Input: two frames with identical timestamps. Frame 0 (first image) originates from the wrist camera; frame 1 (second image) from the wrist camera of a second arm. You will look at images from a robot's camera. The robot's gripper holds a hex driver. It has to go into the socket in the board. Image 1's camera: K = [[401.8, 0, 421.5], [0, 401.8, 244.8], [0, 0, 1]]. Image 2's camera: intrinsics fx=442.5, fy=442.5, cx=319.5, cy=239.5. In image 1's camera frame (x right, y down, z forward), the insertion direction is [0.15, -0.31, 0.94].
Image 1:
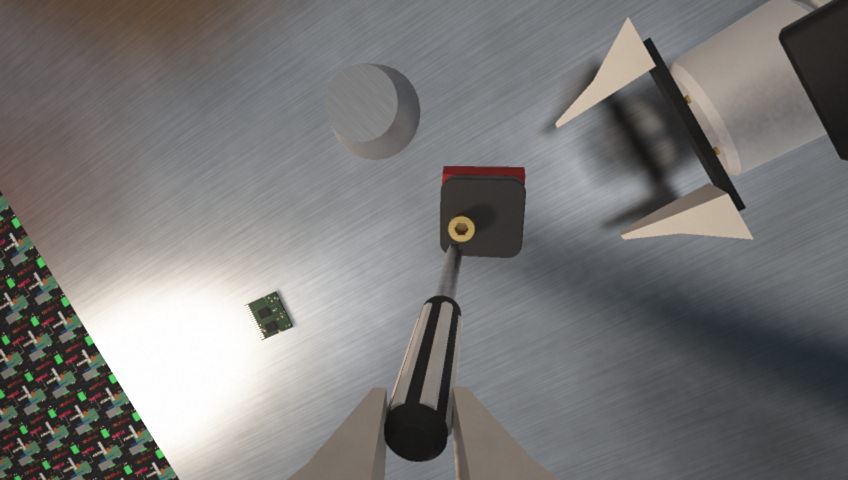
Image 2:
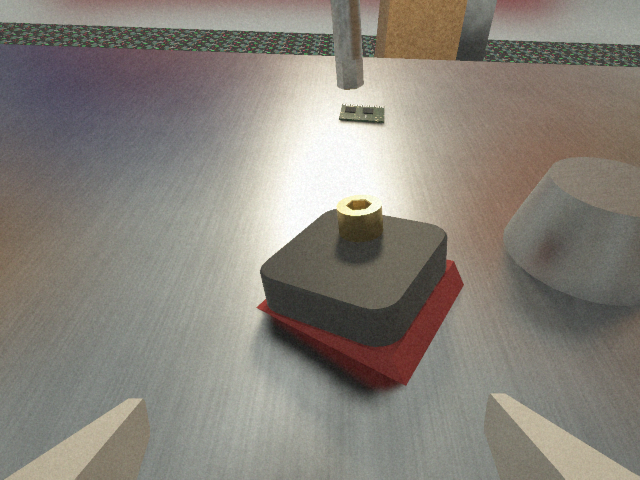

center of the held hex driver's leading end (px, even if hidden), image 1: (455, 250)
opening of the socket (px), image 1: (461, 229)
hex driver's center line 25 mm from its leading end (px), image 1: (452, 263)
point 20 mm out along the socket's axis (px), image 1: (459, 237)
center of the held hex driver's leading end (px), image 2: (350, 87)
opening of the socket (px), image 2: (358, 204)
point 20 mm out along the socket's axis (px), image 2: (355, 159)
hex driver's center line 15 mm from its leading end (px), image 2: (347, 42)
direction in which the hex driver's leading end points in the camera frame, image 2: [0.10, 0.84, 0.53]
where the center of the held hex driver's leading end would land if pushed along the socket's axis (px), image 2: (360, 203)
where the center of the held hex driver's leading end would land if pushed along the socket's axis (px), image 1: (459, 229)
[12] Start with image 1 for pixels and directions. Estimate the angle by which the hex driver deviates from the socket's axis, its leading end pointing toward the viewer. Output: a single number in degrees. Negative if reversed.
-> -1
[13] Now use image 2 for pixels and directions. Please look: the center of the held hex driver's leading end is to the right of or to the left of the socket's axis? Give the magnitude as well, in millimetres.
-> 0.5 mm right
